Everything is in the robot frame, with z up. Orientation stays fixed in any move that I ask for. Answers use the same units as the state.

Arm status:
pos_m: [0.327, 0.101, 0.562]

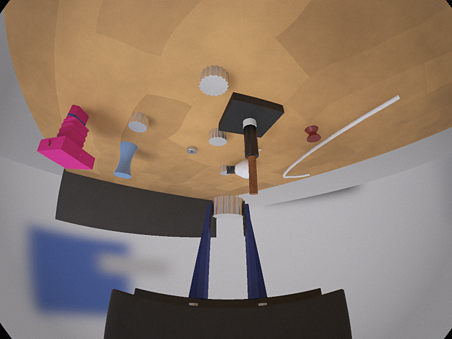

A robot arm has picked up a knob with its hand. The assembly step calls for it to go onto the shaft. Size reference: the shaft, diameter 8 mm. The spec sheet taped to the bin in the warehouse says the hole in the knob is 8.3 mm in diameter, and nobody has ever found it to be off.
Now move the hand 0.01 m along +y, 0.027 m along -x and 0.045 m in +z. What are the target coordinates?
[0.300, 0.111, 0.607]
